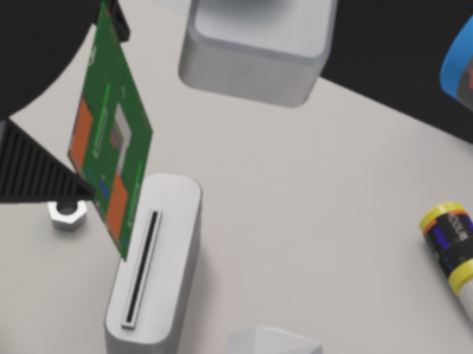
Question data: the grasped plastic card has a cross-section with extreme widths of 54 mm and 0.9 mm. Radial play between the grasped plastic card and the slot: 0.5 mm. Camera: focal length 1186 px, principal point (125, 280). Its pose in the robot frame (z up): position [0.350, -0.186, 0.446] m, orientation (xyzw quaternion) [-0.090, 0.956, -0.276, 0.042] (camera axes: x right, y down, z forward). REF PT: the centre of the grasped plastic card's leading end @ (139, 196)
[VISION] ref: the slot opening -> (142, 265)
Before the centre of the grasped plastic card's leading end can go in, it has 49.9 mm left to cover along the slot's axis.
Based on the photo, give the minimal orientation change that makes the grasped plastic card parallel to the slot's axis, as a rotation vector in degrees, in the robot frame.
[12, -8, 0]

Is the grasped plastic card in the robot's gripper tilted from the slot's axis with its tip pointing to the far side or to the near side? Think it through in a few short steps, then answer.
Tip at (139, 196)
50 mm back along its center line: (110, 132)
If it were straight, that would be at (136, 107)
The difference has a component of 20.7 px to the near side
At about 2.3 px/mm, that's 20.7 / 2.3 = 9.0 mm
Its rear end leans asin(9.0 / 50) = 10° that way, so its tip points to the far side
Answer: far side

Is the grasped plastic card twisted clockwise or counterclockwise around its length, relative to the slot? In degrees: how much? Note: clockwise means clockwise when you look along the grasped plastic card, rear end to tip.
0°

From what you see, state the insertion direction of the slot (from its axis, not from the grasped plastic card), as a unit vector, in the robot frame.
[0.00, 0.00, -1.00]

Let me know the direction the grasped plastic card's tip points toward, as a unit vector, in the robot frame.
[-0.13, -0.21, -0.97]

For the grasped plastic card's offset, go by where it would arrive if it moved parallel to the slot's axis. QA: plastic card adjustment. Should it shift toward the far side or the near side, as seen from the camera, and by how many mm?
Far side, 1.7 mm

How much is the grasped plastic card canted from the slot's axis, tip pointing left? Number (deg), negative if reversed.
-10

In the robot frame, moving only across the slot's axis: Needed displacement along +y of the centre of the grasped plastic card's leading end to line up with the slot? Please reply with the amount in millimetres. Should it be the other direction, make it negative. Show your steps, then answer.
Move right ≈ 0.3 mm, along [-0.98, -0.22, 0.00]
Move to the far side ≈ 1.7 mm, along [0.22, -0.98, 0.00]
y: 0.3 × -0.22 + 1.7 × -0.98 = -1.7 mm
Answer: -1.7

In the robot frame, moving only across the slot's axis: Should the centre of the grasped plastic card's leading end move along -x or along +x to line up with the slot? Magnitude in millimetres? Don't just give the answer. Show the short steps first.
Move right ≈ 0.3 mm, along [-0.98, -0.22, 0.00]
Move to the far side ≈ 1.7 mm, along [0.22, -0.98, 0.00]
x: 0.3 × -0.98 + 1.7 × 0.22 = 0.1 mm
Answer: +x, 0.1 mm

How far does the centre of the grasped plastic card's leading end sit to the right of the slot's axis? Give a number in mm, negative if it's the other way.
-0.3

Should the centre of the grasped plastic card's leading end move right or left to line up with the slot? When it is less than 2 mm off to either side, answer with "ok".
ok

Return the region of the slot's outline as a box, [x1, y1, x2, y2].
[126, 212, 157, 321]

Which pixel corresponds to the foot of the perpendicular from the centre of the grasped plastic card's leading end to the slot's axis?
(139, 192)
